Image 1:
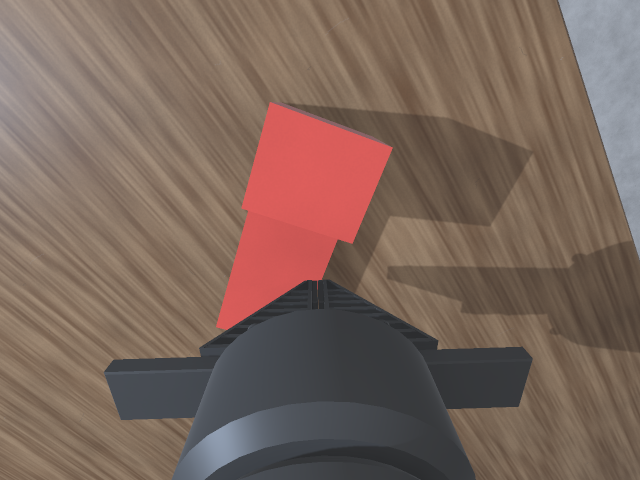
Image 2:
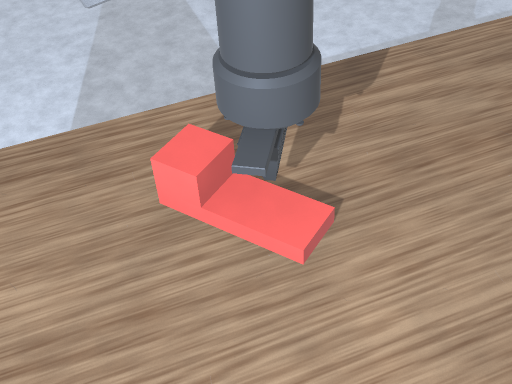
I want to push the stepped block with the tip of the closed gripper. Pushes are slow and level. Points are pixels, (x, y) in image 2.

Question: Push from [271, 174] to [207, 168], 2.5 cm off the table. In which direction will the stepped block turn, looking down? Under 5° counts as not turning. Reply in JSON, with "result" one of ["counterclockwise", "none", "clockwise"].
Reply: {"result": "counterclockwise"}
